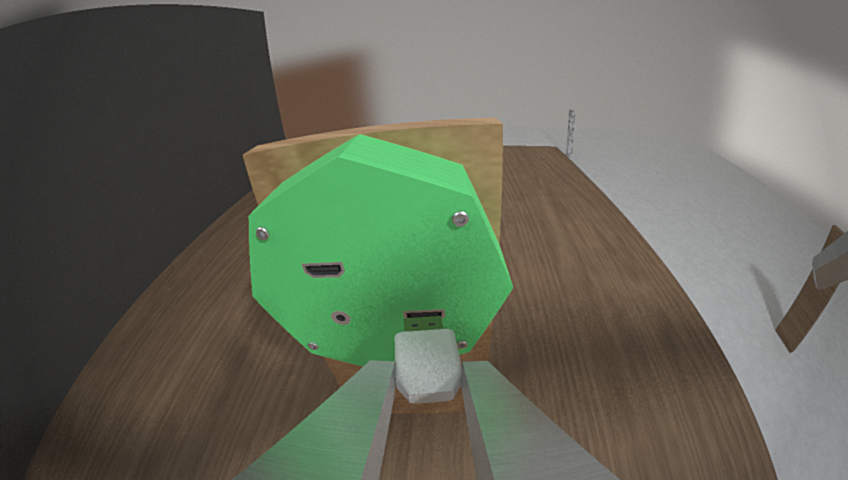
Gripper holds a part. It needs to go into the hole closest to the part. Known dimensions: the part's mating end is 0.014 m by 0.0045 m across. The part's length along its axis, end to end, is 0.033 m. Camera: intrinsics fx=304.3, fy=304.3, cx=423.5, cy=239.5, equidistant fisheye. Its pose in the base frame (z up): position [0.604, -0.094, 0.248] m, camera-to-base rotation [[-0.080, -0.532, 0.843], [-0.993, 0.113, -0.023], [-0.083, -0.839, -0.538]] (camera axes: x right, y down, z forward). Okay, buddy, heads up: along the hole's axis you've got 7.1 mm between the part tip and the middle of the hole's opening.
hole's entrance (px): (424,316)
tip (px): (422,320)
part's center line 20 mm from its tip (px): (427,363)
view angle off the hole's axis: 47.1°
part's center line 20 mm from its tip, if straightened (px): (421,365)
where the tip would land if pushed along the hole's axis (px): (422,307)
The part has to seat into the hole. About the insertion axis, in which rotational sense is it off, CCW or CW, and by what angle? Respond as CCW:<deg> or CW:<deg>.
CW:4.3
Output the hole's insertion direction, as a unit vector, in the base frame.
[1.00, -0.10, 0.00]
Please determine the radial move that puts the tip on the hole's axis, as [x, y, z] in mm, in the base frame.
[0.0, -0.2, -5.0]
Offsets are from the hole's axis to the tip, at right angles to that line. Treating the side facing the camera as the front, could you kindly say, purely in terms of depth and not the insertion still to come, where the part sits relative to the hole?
In front of it
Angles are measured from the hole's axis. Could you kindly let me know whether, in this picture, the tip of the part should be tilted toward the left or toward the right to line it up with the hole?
The tip should be tilted toward the right.
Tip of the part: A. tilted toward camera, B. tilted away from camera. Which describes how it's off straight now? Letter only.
B
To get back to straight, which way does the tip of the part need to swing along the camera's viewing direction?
Toward the camera
